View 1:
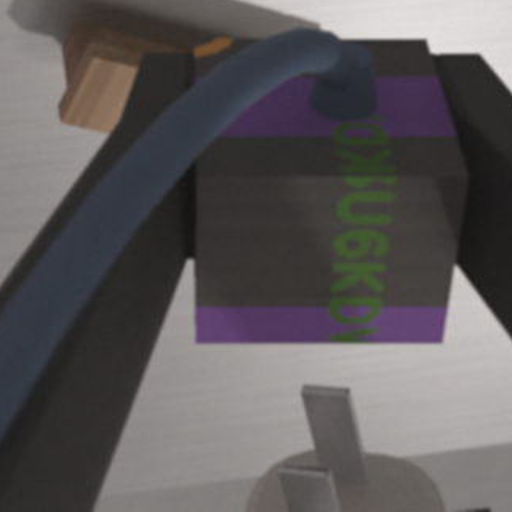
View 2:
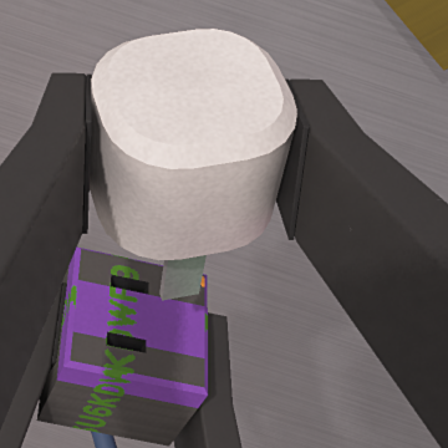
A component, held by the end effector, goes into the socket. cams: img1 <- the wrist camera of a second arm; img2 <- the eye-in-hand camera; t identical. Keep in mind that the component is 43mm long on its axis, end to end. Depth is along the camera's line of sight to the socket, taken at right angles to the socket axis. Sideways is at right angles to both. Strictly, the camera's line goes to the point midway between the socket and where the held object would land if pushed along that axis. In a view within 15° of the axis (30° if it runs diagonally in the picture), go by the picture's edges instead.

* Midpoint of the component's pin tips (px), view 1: (314, 426)
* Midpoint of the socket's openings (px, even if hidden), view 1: (329, 269)
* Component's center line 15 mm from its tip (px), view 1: (333, 502)
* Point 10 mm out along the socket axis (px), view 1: (323, 330)
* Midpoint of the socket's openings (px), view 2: (128, 312)
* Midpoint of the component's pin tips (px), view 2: (168, 263)
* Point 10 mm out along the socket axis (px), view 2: (143, 285)
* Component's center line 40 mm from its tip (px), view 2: (192, 100)
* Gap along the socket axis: 23.1 mm
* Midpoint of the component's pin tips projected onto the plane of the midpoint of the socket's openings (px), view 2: (130, 330)
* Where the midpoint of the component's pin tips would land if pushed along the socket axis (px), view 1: (326, 289)
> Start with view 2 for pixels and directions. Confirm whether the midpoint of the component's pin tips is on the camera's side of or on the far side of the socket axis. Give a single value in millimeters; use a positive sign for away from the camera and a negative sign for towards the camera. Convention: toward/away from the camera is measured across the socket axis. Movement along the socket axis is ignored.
-3.1
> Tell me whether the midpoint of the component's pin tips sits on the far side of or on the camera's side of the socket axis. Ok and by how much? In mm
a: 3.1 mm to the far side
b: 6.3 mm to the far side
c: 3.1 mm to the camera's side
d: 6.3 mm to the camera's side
c
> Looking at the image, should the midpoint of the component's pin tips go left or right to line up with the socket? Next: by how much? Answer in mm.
Left, 2.0 mm
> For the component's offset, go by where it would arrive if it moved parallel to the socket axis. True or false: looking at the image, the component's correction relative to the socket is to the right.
False
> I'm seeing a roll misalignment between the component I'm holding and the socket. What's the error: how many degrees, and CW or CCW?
17° CCW
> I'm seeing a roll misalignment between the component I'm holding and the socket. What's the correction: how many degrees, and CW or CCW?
17° CW
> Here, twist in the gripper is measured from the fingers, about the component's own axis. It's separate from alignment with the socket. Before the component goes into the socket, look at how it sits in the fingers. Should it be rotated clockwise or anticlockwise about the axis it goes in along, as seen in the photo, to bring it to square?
It should be rotated clockwise.
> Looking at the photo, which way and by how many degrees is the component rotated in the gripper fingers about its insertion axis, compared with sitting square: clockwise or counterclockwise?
counterclockwise, 14°
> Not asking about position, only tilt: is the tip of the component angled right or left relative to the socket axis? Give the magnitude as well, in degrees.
Right, 12 deg
